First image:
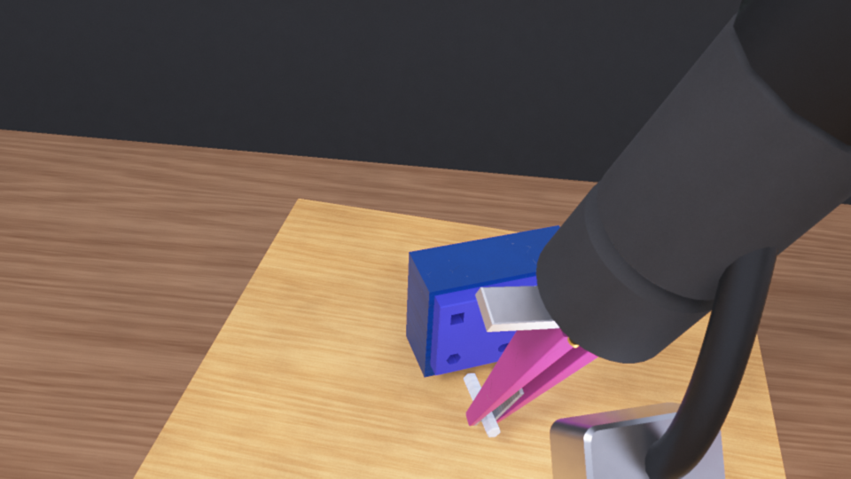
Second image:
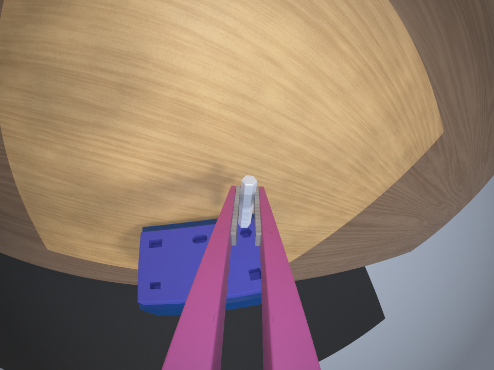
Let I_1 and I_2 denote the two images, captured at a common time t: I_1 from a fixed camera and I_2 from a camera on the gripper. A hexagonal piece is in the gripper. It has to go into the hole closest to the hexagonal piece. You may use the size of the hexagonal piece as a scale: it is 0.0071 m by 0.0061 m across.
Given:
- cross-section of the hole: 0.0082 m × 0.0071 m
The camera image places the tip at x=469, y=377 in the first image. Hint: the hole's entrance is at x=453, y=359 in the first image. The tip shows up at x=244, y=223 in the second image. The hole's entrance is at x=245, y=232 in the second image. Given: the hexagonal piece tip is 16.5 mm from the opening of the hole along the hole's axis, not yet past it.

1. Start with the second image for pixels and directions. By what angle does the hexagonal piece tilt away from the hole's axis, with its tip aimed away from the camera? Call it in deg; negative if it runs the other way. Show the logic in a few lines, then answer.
Tip at x=244, y=223
30 mm back along its center line: x=248, y=188
If it were straight, that would be at x=245, y=188
The difference has a component of 0.9 px away from the camera
At about 1.67 px/mm, that's 0.9 / 1.67 = 0.5 mm
Its tail end leans asin(0.5 / 30) = 1° that way, so its tip points towards the camera
Answer: -1
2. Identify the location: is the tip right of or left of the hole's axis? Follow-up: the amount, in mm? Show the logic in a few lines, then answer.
Tip at x=244, y=223, hole at x=245, y=232
Gap along the axis ≈ 16.5 mm
Pushed straight in, it lands at x=243, y=237
Its miss has a component of 2.2 px left
Scale that way ≈ 1.57 px/mm
Offset = 2.2 / 1.57 = 1.4 mm
Answer: left, 1.4 mm
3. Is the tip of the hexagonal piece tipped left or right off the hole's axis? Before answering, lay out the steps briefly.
Tip at x=244, y=223
30 mm back along its center line: x=248, y=188
If it were straight, that would be at x=245, y=188
The difference has a component of 2.5 px right
At about 2.22 px/mm, that's 2.5 / 2.22 = 1.1 mm
Its tail end leans asin(1.1 / 30) = 2° that way, so its tip points left
Answer: left
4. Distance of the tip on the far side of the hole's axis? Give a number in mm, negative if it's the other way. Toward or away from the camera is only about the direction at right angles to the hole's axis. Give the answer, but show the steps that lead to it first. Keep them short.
The second image: tip at x=244, y=223, hole at x=245, y=232
The first image: tip at x=469, y=377, hole at x=453, y=359
Let g be the gap along the axis, d the offset away from the second image's camera, and s the offset to the right in the second image
s ≈ -1.4 mm
In the second image it looks 5.0 mm out along the axis: 0.48 g + 0.88 d + 0.01 s = 5.0
In the first image it looks 11.6 mm out along the axis: 0.78 g + 0.52 d - 0.36 s = 11.6
Solving: g = 16.4 mm, d = -3.2 mm
Answer: -3.2
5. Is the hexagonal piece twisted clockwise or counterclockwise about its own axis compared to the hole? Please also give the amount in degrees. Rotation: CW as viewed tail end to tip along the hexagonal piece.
clockwise, 13 degrees
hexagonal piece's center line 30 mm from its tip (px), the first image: x=489, y=424
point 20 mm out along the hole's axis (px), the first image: x=467, y=387
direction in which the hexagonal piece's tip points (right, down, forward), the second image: [-0.08, 0.67, 0.73]
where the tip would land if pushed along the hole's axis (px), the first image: x=457, y=354
